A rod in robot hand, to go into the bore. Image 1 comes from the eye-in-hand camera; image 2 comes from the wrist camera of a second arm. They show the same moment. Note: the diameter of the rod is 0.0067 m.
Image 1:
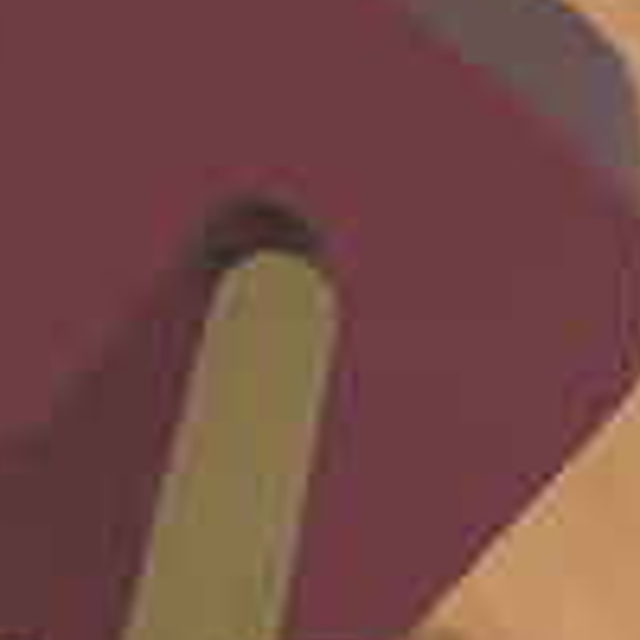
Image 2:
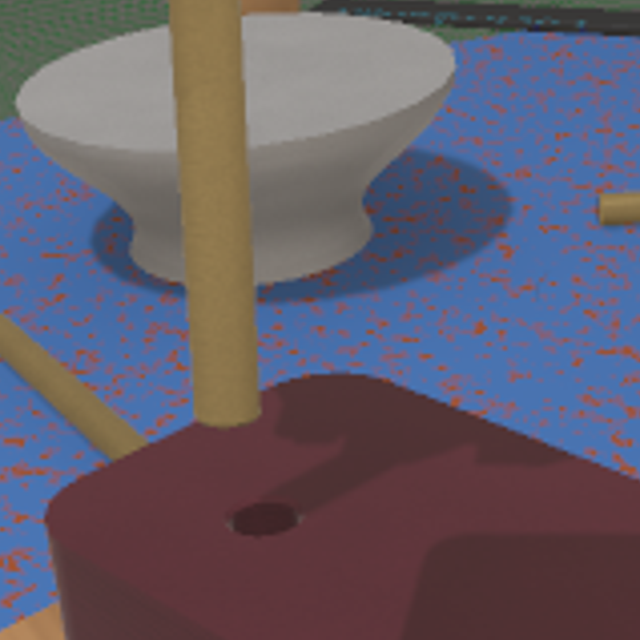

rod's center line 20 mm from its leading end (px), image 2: (216, 221)
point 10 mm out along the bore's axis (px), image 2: (255, 430)
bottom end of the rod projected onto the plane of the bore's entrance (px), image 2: (239, 522)
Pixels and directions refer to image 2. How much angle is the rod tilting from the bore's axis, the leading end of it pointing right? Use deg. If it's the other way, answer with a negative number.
-3
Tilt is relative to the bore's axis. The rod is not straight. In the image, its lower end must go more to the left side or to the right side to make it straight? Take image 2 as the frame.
right
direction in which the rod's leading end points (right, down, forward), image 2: [0.05, 0.93, 0.36]
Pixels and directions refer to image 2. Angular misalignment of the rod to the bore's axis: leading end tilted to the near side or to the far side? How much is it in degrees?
9° to the near side
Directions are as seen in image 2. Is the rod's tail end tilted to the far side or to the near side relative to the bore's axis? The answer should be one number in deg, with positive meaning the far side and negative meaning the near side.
9
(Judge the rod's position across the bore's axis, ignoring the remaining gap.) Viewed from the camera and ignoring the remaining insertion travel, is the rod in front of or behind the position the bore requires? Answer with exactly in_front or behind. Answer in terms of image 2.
in_front
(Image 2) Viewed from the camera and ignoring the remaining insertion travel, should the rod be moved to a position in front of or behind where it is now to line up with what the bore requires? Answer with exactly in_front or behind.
behind
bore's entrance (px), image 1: (253, 265)
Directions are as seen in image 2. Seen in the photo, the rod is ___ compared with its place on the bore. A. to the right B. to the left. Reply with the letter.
B
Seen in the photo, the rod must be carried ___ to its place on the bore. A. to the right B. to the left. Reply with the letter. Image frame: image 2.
A
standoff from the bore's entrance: 12.1 mm
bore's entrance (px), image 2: (263, 515)
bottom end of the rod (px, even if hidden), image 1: (276, 304)
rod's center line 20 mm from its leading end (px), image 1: (235, 488)
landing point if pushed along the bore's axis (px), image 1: (293, 242)
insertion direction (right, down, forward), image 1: [0.03, -0.35, 0.94]
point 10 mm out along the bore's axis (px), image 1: (236, 316)
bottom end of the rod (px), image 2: (227, 418)
